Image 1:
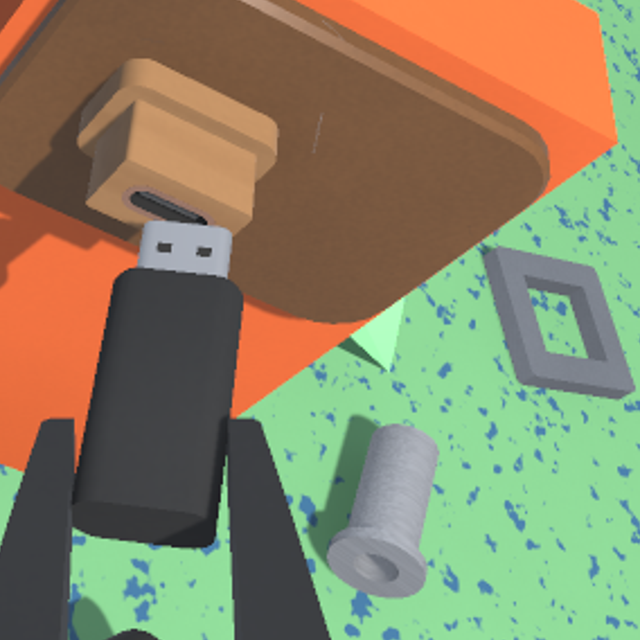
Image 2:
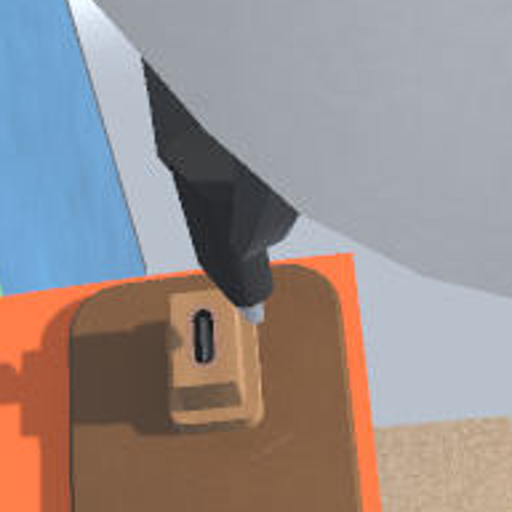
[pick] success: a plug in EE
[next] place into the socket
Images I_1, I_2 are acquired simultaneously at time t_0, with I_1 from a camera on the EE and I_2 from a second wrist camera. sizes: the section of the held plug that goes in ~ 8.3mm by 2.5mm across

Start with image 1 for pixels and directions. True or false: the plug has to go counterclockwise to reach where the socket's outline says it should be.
False.

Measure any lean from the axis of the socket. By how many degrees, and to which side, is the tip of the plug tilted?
2° to the right

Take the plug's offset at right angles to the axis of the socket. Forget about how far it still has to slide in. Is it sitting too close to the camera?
Yes

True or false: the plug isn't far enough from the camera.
True

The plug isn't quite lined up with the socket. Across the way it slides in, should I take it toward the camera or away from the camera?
away

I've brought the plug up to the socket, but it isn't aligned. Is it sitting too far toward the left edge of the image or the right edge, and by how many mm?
The right edge, 2 mm

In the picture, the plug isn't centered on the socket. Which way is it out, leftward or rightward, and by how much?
Rightward, 2 mm

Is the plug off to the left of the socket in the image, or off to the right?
It's off to the right.
